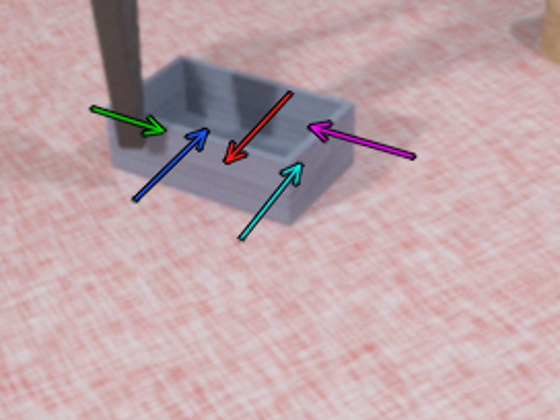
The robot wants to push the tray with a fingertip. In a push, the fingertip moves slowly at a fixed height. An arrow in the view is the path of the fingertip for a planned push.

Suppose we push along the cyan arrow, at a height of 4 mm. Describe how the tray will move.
It slides, and turns counterclockwise by about 35° (seen from above).
